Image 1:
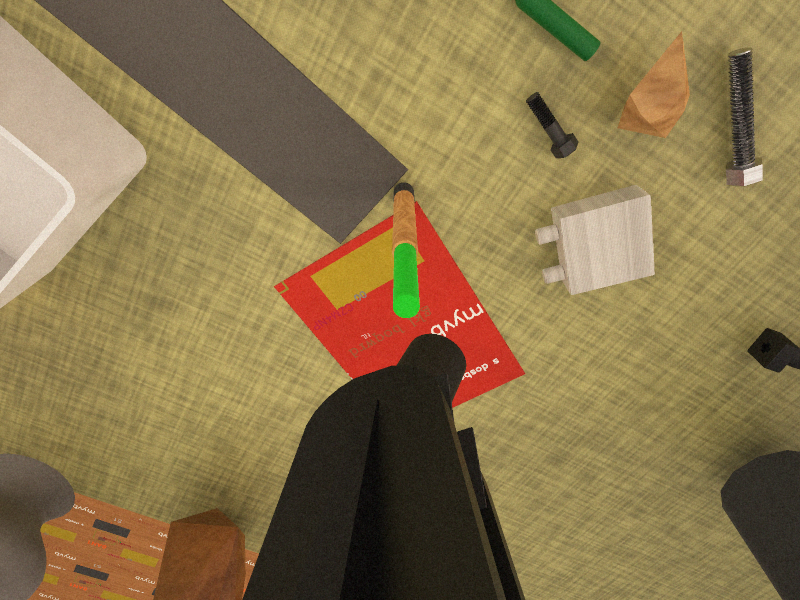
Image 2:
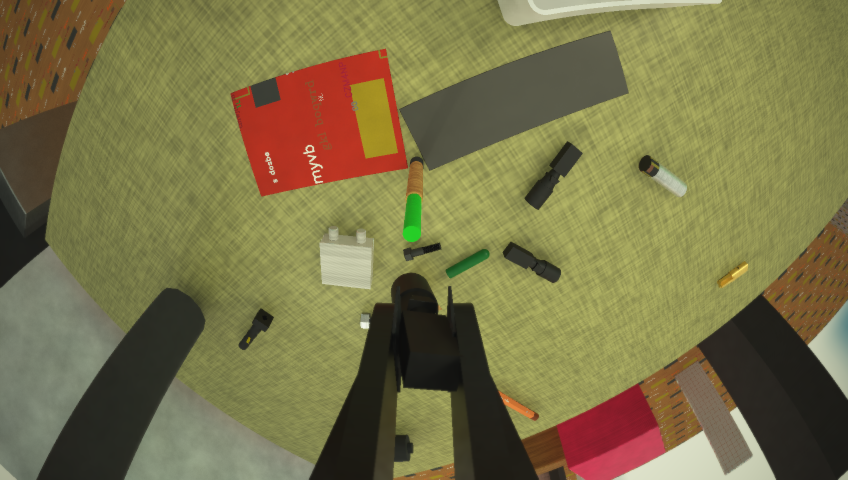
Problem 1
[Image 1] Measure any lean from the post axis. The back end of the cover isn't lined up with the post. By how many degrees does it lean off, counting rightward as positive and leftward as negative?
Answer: -21°
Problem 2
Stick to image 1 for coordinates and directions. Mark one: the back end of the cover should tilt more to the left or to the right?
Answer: right
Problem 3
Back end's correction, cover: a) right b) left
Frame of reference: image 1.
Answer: a
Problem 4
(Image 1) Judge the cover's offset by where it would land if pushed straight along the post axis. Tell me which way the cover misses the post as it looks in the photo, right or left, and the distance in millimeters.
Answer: Right, 6.5 millimeters
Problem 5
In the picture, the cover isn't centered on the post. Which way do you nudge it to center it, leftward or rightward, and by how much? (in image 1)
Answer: Leftward, 6.5 mm
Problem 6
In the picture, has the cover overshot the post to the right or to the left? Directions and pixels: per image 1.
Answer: It has overshot to the right.
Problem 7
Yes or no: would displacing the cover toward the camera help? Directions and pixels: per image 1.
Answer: No
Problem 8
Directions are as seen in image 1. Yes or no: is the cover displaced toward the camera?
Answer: Yes
